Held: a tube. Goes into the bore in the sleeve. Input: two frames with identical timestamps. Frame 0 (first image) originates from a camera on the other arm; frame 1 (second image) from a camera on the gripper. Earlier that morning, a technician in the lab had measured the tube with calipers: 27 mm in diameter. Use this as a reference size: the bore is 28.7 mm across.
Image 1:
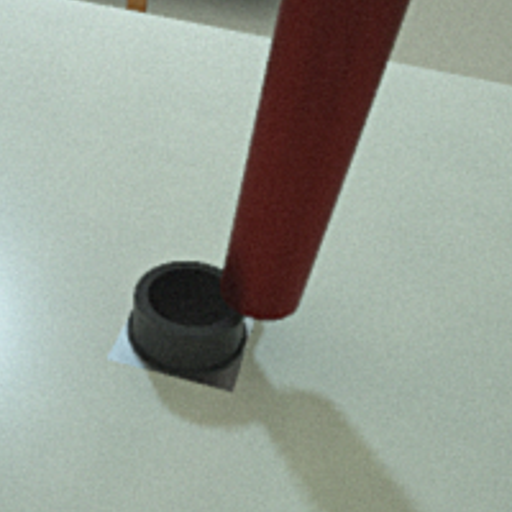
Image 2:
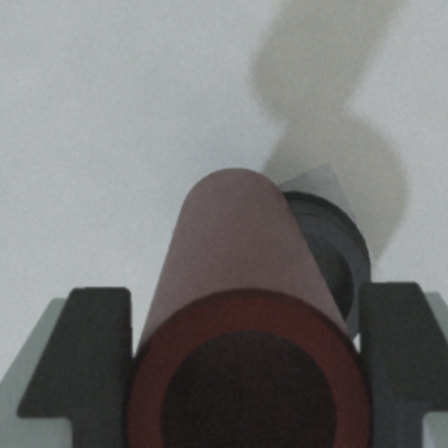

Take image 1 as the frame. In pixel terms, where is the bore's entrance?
[191, 295]

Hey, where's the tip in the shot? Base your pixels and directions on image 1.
[260, 290]

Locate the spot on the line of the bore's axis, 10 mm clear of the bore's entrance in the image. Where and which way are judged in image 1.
[194, 272]

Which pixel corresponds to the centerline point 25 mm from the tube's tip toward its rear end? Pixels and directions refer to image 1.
[277, 230]

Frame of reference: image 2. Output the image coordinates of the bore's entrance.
[295, 290]

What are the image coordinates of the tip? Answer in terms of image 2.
[235, 224]

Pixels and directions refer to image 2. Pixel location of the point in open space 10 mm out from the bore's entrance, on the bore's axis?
[297, 303]

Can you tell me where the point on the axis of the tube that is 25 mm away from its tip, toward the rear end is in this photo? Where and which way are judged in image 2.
[236, 246]

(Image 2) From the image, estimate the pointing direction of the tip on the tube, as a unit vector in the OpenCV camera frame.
[-0.02, 0.08, 1.00]

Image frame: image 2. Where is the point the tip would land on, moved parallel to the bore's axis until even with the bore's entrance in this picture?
[235, 220]

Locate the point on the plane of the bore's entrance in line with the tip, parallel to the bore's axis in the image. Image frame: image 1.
[258, 300]

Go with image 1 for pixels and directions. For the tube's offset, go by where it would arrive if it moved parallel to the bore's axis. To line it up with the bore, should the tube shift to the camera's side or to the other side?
the camera's side

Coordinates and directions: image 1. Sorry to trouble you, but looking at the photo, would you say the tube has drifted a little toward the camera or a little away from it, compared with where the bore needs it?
away

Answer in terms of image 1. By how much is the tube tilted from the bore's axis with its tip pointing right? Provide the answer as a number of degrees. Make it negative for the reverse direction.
-2.3

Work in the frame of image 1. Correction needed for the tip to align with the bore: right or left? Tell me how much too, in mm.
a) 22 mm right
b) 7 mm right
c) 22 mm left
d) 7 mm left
c

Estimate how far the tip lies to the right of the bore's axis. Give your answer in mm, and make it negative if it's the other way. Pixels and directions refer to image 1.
22

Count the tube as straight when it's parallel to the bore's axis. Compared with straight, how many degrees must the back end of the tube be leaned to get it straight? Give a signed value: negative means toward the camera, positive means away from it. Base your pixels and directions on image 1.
+2.7°

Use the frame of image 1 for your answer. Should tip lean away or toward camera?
toward
